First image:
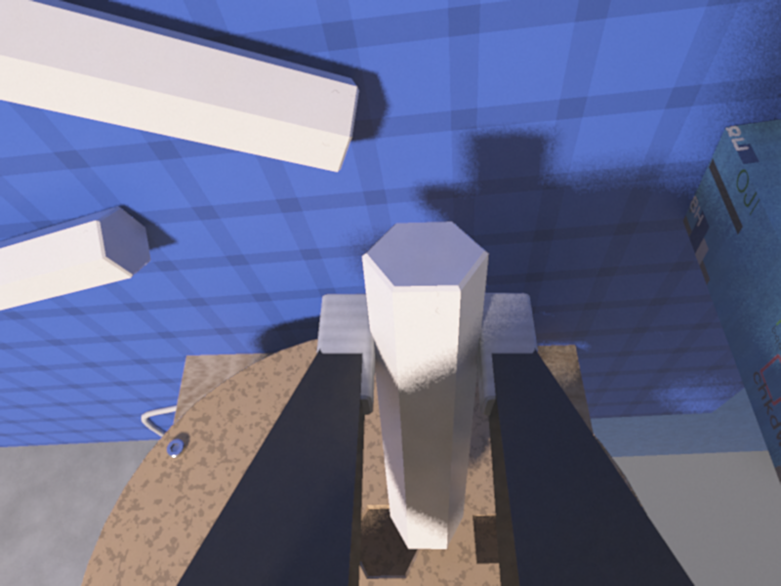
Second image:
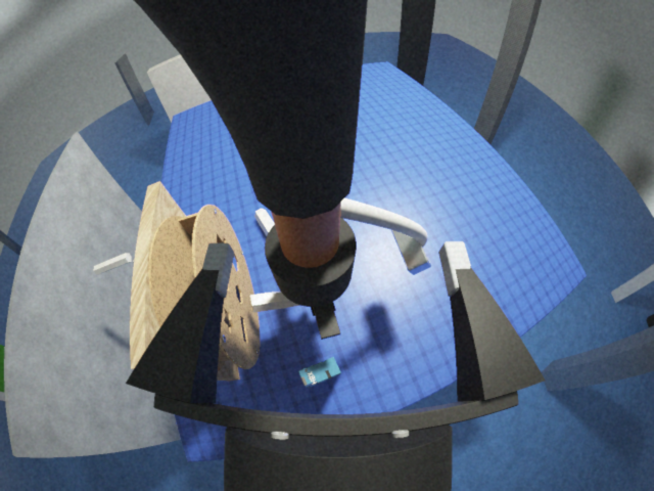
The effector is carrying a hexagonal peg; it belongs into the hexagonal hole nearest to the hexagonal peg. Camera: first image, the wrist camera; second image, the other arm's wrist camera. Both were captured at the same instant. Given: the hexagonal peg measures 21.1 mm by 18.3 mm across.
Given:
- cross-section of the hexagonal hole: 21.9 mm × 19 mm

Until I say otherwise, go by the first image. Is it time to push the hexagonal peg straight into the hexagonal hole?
No. Tilt the hexagonal peg's back end 17 degrees down in the image, pivoting on its leading end. Move the hexagonal peg 12 mm left and 5 mm down in the image. Then slide it straight in.
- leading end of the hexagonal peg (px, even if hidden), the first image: (426, 517)
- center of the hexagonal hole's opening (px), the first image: (386, 540)
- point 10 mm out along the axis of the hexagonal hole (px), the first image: (384, 537)
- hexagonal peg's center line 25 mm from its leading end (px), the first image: (426, 474)
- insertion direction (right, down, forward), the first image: [0.04, 0.51, 0.86]
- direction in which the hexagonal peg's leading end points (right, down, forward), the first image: [0.05, 0.74, 0.68]
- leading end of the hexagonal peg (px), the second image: (251, 303)
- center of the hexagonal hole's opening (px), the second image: (239, 294)
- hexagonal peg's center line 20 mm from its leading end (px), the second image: (269, 301)
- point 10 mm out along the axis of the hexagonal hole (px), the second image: (247, 292)
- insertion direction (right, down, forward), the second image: [-0.97, 0.25, -0.07]
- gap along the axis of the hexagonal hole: 11 mm
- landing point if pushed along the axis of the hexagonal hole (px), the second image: (242, 306)
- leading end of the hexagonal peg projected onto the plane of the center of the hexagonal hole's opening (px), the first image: (426, 522)
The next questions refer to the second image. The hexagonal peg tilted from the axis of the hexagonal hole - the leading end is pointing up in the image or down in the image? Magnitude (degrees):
6 degrees up
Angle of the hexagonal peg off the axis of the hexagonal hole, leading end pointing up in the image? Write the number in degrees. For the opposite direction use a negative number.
6
